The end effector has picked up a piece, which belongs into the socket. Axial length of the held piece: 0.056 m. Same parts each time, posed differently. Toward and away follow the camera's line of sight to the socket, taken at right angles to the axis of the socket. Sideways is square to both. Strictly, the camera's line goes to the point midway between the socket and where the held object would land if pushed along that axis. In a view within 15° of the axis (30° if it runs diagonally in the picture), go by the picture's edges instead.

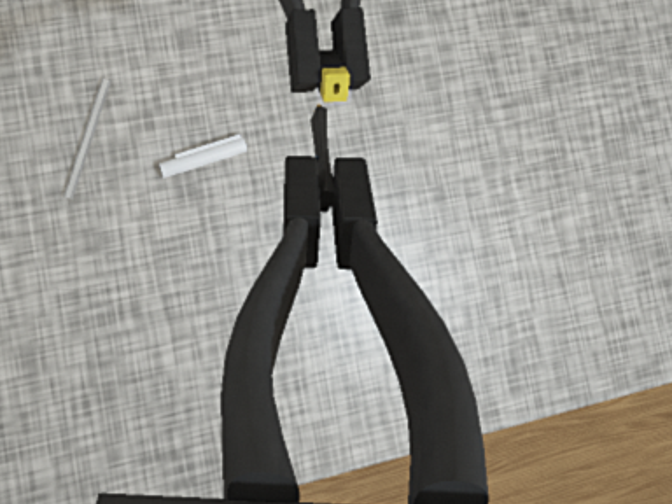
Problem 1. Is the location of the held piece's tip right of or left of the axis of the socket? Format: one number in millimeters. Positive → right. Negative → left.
-9.5
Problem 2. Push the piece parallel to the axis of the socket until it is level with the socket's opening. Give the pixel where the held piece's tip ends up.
[313, 99]
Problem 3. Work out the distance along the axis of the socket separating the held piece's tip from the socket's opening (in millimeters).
7.6

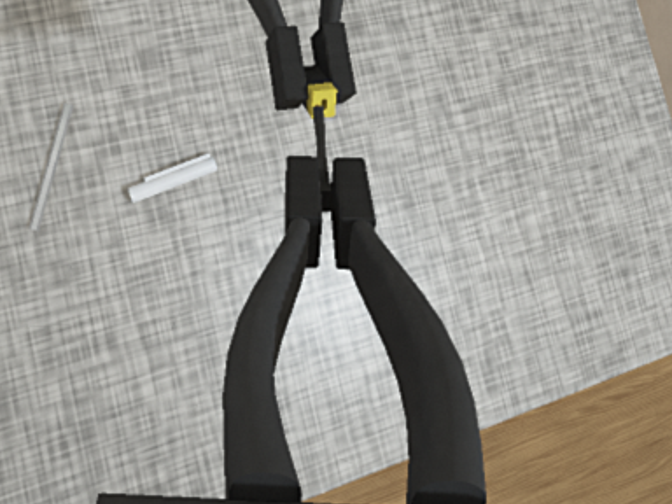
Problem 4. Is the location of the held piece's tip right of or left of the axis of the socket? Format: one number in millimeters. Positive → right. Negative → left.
-2.8
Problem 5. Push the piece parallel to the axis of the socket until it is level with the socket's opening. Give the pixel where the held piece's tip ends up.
[315, 104]
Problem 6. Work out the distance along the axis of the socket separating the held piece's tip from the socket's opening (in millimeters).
3.6

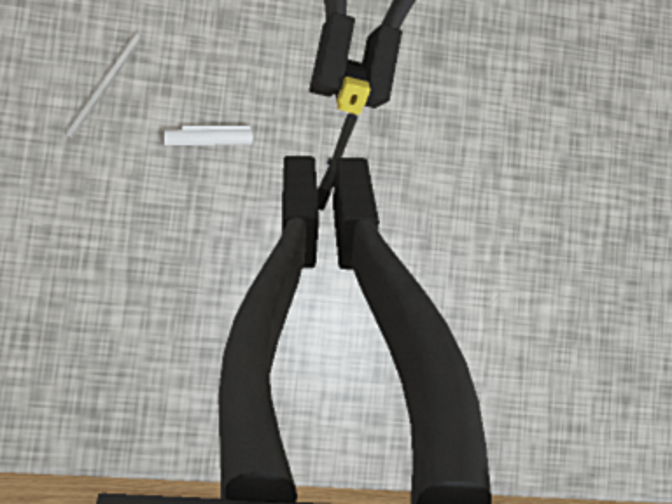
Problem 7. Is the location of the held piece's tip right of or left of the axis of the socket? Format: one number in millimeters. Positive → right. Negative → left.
-1.7
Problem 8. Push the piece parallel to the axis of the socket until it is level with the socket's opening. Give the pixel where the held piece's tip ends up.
[350, 107]
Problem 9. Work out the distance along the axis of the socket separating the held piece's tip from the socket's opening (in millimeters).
7.4

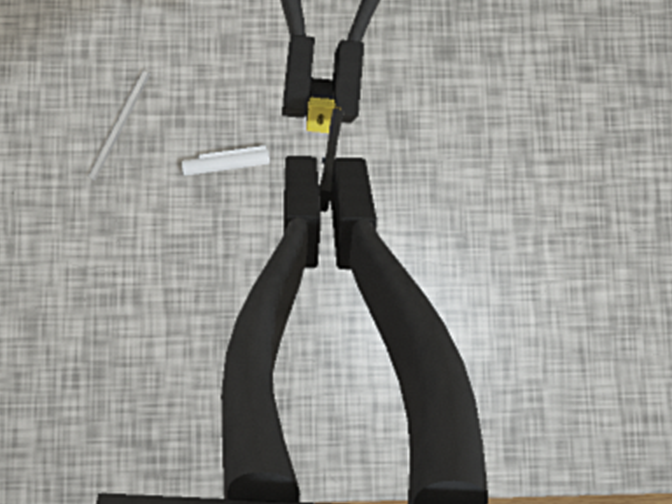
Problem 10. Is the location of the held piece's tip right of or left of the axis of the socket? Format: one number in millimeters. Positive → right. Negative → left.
6.5
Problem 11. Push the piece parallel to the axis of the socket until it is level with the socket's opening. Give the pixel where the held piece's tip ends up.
[337, 110]
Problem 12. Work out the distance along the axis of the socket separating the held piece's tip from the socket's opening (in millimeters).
1.3

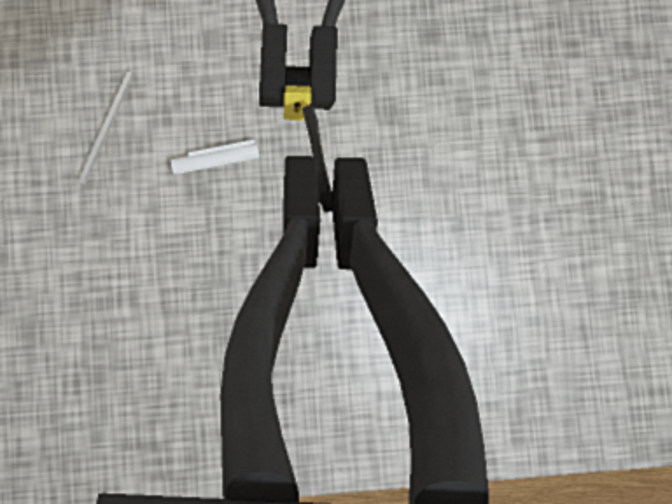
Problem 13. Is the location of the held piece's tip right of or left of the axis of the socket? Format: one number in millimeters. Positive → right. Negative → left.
4.4
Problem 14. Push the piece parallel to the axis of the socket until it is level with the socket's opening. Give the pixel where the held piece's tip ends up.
[308, 108]
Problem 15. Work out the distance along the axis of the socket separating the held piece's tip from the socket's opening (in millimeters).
0.2

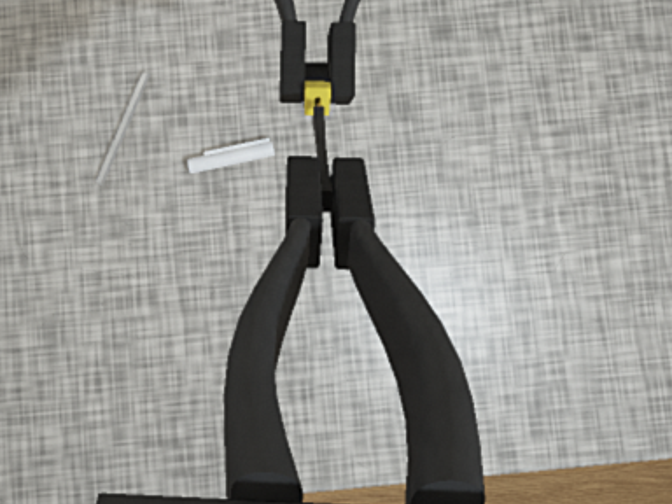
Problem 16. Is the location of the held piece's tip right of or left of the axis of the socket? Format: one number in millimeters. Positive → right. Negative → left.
0.0
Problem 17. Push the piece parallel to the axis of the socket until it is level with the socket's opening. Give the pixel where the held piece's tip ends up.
[317, 102]
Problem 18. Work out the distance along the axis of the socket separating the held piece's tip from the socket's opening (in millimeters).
4.8

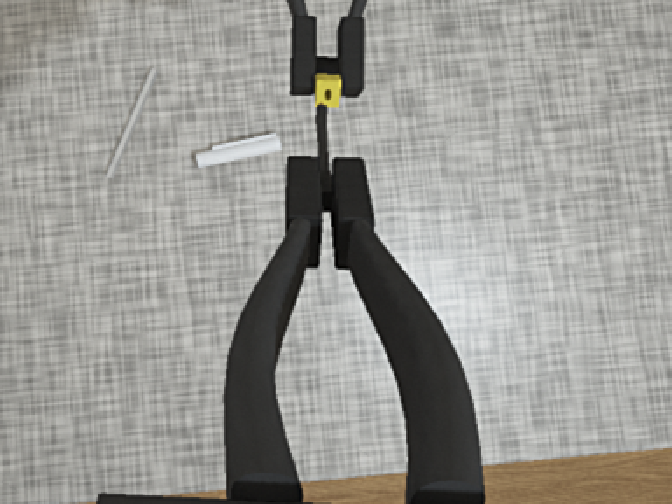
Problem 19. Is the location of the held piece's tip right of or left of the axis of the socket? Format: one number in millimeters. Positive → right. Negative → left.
-3.1
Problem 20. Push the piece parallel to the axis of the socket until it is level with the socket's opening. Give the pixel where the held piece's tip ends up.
[319, 90]
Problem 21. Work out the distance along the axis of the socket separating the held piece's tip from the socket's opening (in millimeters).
13.5

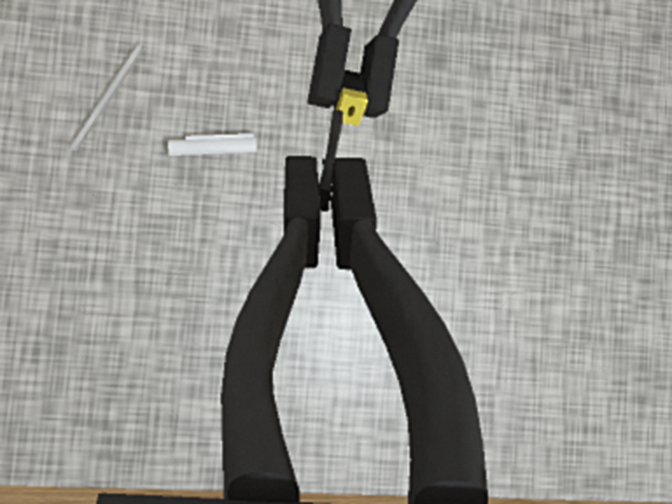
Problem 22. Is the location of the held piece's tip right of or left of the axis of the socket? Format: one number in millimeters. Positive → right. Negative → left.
-4.9
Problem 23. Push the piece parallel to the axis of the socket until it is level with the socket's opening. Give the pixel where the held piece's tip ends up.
[337, 109]
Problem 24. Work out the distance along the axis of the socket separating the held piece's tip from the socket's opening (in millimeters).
2.9
